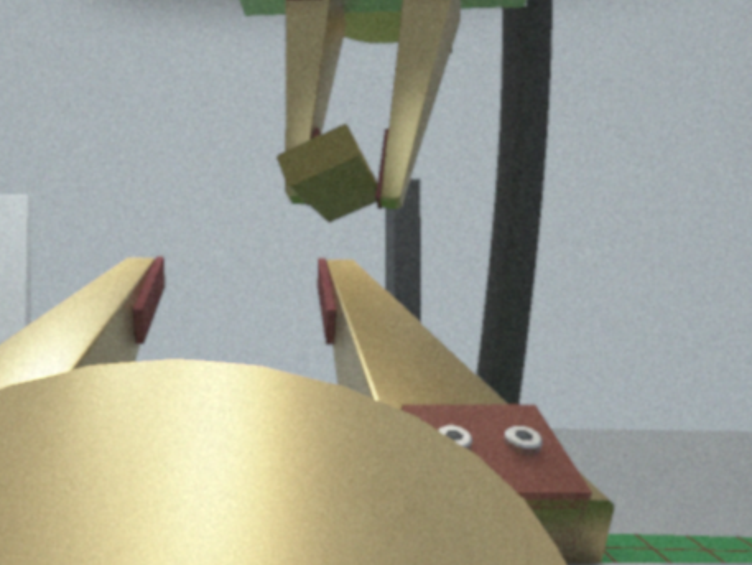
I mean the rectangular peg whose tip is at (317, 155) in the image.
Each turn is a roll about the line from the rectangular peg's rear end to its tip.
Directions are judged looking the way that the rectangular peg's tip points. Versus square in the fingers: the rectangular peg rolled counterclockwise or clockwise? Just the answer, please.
Clockwise
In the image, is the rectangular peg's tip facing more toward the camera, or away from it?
Toward
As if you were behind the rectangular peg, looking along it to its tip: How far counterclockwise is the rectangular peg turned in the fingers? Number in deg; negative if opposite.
-27
